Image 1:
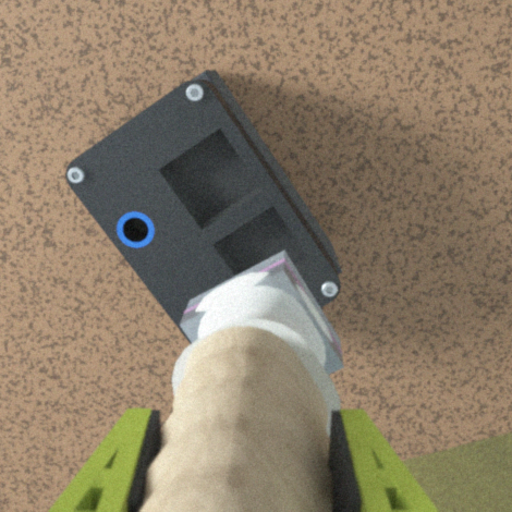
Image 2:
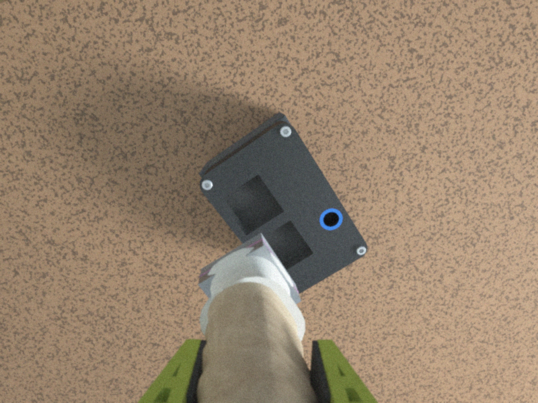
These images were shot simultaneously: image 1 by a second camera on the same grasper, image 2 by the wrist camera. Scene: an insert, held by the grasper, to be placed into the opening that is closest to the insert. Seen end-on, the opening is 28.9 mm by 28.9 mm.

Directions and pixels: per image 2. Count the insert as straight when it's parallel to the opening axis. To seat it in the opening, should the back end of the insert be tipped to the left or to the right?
left

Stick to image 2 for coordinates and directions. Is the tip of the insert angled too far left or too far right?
Too far left

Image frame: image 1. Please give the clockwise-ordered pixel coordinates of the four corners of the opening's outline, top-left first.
[212, 244], [273, 205], [313, 264], [253, 301]

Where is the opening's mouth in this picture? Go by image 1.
[262, 254]

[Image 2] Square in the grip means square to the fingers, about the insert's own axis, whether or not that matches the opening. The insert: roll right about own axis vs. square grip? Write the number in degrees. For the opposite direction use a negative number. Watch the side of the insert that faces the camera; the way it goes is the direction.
-32

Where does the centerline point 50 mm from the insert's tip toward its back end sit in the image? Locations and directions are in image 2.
[257, 370]

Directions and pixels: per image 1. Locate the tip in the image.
[265, 317]

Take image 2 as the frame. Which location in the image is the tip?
[249, 274]

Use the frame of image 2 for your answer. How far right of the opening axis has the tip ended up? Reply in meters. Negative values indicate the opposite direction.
-0.0012

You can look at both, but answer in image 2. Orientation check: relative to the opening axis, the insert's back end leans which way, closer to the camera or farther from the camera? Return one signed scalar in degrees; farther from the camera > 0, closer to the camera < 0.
-2

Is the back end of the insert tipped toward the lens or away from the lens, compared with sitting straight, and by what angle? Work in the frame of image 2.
Toward the lens, 2°

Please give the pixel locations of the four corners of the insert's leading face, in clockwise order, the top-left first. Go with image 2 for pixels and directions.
[204, 267], [260, 233], [292, 282], [239, 313]

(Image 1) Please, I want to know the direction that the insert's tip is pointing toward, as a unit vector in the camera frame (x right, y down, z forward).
[0.06, -0.25, 0.96]

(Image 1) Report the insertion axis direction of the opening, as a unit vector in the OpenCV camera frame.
[0.01, -0.22, 0.98]

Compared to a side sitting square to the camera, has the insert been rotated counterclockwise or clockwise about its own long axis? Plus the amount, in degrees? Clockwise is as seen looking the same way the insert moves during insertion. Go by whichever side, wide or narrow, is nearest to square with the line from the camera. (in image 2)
counterclockwise, 28°

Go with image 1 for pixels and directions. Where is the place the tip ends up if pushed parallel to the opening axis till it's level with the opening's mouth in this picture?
[266, 236]

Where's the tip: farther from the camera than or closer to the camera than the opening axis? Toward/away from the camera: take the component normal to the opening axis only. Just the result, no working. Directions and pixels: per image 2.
farther

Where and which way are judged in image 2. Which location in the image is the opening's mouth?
[252, 205]

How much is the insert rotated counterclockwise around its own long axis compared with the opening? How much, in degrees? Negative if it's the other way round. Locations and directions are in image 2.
-3

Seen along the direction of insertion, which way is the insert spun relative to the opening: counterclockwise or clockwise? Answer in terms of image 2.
It's spun clockwise.

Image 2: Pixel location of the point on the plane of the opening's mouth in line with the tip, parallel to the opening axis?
[250, 217]

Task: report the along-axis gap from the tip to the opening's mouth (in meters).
0.0663 m

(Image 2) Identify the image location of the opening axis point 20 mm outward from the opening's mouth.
[252, 217]

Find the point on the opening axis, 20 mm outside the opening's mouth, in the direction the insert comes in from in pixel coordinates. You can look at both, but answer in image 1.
[262, 274]

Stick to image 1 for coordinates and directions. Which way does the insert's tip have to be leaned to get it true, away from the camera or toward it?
Away
